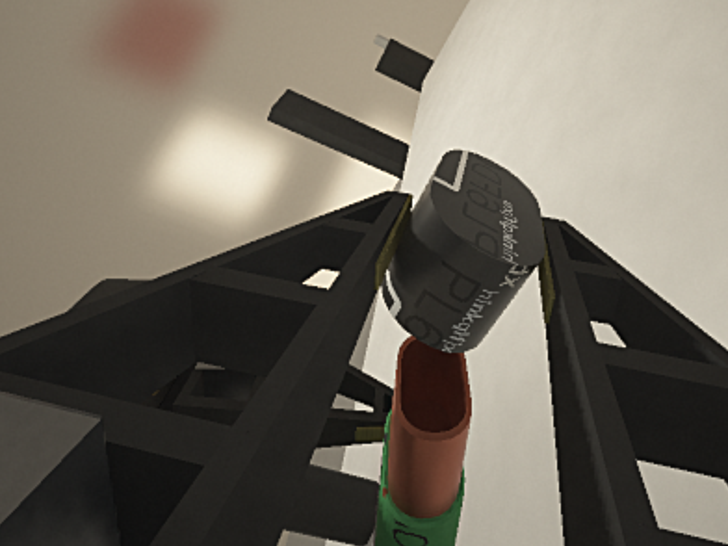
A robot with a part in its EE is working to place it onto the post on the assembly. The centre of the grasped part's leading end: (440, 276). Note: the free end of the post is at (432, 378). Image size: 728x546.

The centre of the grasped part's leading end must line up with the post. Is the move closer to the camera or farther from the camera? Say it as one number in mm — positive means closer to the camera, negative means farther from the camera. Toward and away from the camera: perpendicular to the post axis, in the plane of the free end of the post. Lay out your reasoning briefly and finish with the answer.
Leading end at (440, 276), post at (432, 378)
Gap along the axis ≈ 30.5 mm
Pushed straight on, it lands at (424, 398)
Its miss has a component of 21.3 px closer to the camera
Scale that way ≈ 4.42 px/mm
Offset = 21.3 / 4.42 = 4.8 mm
Answer: -4.8

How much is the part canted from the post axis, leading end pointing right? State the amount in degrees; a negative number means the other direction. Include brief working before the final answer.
Leading end at (440, 276)
10 mm back along its center line: (464, 238)
If it were straight, that would be at (446, 230)
The difference has a component of 19.3 px right
At about 5.49 px/mm, that's 19.3 / 5.49 = 3.5 mm
Its rear end leans asin(3.5 / 10) = 20° that way, so its leading end points left
Answer: -20

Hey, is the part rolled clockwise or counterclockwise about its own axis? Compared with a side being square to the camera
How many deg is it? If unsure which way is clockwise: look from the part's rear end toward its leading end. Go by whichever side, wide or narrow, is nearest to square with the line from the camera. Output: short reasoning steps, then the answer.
Across its leading end, its midline runs from (391, 250) to (488, 302)
Square to the camera, that would run from (396, 243) to (486, 311)
So it's rolled about 13° counterclockwise
Answer: 13 degrees counterclockwise

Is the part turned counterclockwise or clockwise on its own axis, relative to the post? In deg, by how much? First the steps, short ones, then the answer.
Across its leading end, its midline runs from (391, 250) to (488, 302)
Matched to the post, that would run from (389, 259) to (488, 292)
So it's rolled about 13° clockwise
Answer: 13 degrees clockwise

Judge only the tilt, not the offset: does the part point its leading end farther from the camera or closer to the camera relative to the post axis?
Farther

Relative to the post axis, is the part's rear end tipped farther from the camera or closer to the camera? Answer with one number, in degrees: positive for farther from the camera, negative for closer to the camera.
-3
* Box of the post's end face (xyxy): [395, 331, 472, 441]
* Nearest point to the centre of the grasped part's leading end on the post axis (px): (448, 261)
